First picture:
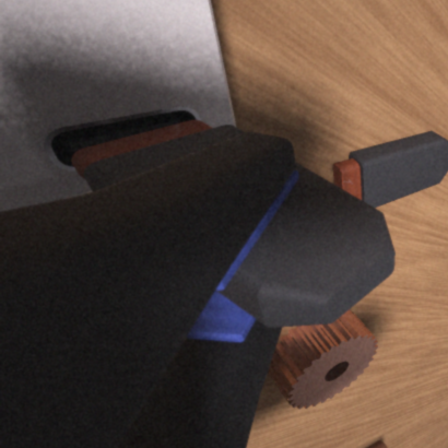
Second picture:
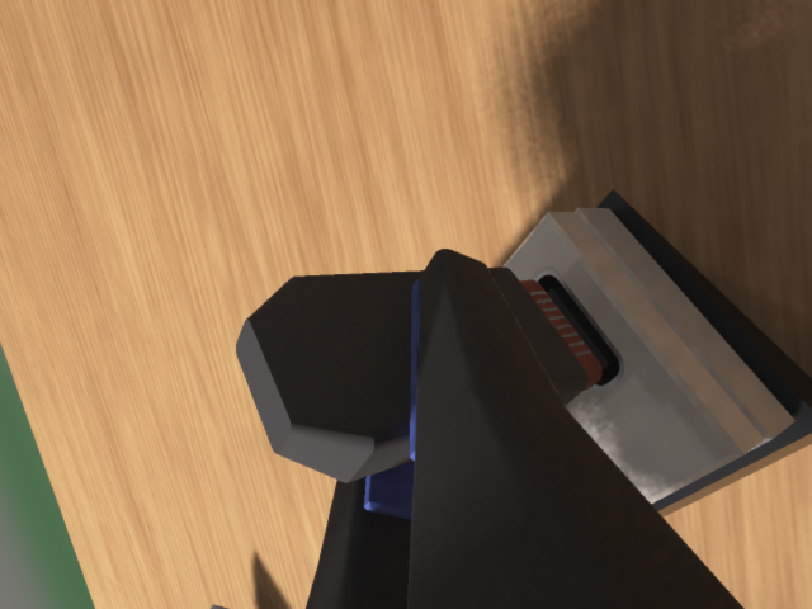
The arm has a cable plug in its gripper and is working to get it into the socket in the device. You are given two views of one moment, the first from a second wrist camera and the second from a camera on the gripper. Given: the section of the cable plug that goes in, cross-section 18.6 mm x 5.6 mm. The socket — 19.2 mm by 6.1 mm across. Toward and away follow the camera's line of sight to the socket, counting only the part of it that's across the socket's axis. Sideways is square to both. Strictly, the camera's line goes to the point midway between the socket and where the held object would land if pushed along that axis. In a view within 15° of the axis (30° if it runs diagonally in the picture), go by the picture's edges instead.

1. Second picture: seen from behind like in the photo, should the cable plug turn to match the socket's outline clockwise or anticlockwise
clockwise
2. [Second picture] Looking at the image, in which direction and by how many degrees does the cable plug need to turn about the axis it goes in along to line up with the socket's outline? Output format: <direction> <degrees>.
clockwise 2
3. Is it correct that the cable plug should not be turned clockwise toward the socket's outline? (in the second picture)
No
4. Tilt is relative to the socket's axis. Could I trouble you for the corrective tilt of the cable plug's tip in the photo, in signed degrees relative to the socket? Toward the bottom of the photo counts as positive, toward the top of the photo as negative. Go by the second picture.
-2°
